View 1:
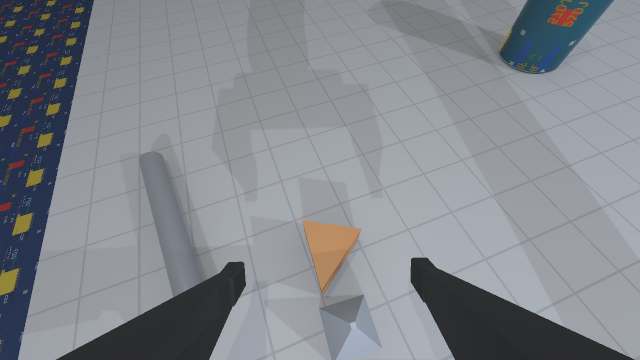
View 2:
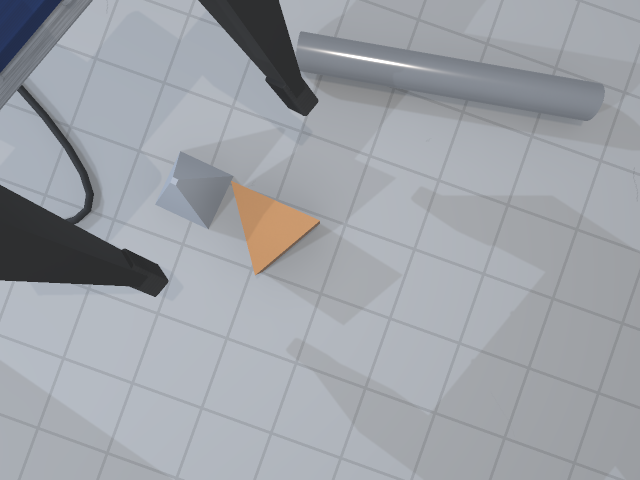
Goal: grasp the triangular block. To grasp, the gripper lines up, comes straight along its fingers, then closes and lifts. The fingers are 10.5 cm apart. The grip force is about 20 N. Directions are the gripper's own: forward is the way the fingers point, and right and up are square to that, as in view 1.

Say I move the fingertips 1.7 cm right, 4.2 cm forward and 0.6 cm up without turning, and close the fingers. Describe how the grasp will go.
It's held firmly, and lifts cleanly.
